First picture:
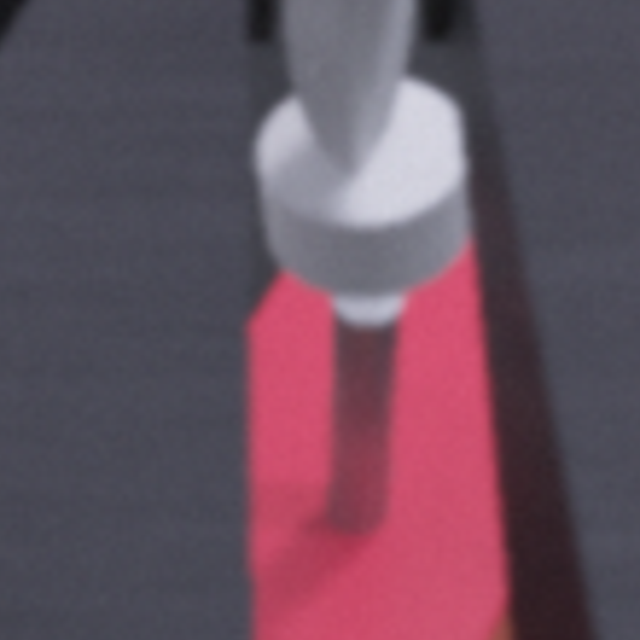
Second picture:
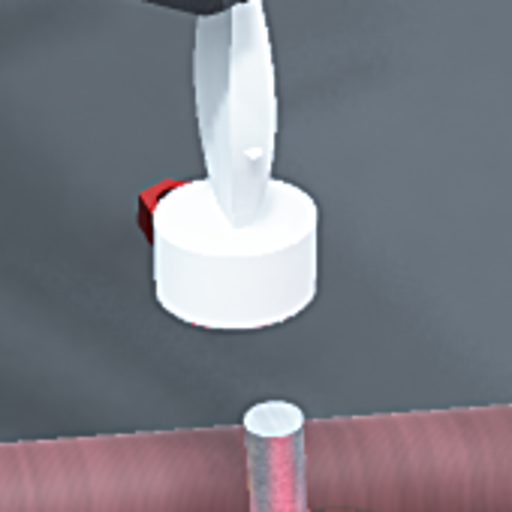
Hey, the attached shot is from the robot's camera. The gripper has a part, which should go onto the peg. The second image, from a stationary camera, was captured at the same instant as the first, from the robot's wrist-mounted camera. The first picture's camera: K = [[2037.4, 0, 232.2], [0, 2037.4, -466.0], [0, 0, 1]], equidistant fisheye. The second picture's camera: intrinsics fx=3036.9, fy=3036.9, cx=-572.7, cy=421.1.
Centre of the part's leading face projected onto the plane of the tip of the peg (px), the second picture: x=242, y=397
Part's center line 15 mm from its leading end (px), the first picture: x=357, y=81
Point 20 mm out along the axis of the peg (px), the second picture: x=263, y=255
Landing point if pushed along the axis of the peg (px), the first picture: x=364, y=342

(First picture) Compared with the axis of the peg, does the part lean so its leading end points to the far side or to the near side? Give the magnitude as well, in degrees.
1 deg to the far side

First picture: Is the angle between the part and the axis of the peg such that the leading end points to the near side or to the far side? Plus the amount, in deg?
1 deg to the far side

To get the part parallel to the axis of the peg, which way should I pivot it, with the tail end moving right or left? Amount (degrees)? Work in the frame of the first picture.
5 deg right

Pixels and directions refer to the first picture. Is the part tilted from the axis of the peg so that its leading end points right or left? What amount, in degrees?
5 deg right
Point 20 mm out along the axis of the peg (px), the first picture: x=375, y=120
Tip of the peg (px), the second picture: x=273, y=419
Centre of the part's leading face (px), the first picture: x=369, y=226
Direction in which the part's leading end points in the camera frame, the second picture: [0.15, 0.82, 0.55]

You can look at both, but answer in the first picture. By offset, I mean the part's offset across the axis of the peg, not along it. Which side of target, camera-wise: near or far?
Near.

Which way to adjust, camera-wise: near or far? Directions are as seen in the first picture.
Far.
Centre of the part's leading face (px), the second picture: x=235, y=288
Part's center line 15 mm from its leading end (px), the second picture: x=234, y=155
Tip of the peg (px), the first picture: x=368, y=298
